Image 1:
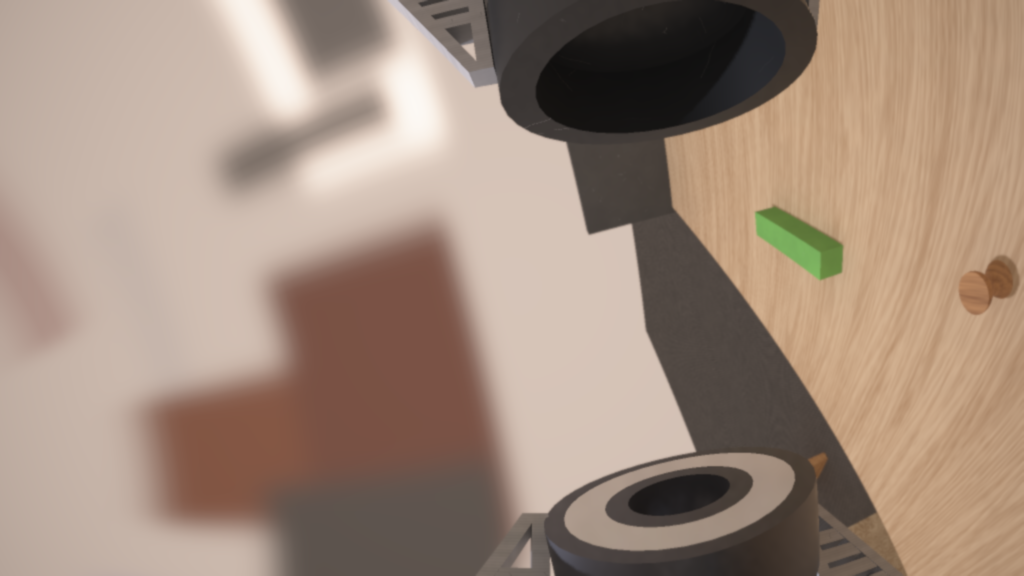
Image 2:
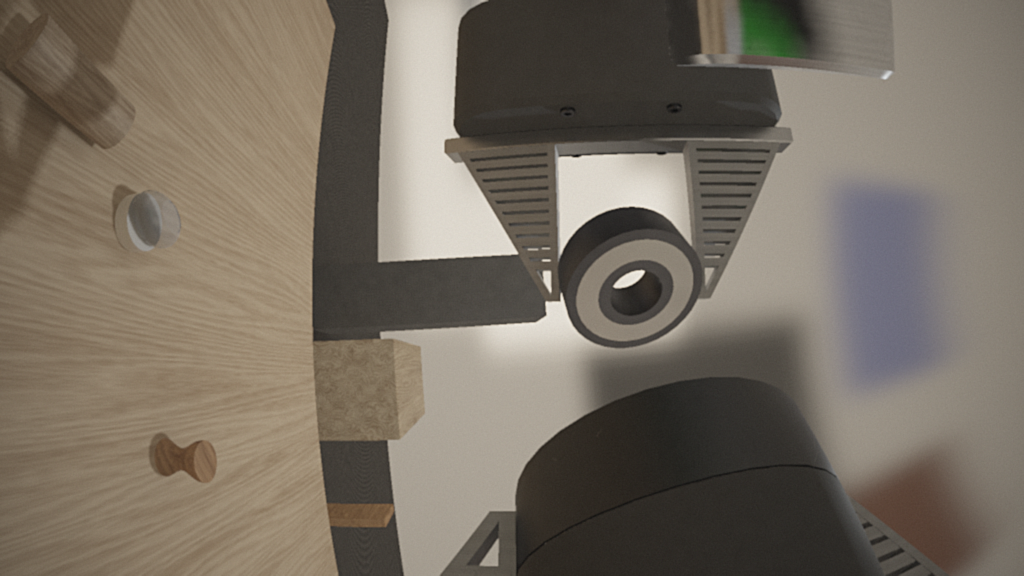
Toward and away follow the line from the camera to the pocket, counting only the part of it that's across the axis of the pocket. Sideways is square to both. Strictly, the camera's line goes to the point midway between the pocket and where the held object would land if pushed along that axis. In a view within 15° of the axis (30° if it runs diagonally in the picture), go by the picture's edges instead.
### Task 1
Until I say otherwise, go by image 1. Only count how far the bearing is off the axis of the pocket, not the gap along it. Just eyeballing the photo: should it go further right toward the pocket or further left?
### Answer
It should go further right.

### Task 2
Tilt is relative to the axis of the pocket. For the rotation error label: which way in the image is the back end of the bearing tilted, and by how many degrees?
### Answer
Right, 5°

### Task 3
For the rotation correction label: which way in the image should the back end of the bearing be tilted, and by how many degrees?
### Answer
Left, 5°

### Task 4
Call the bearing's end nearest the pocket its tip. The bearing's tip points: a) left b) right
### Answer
a

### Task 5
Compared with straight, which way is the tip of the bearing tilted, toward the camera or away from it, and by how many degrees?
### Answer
Away from the camera, 2°
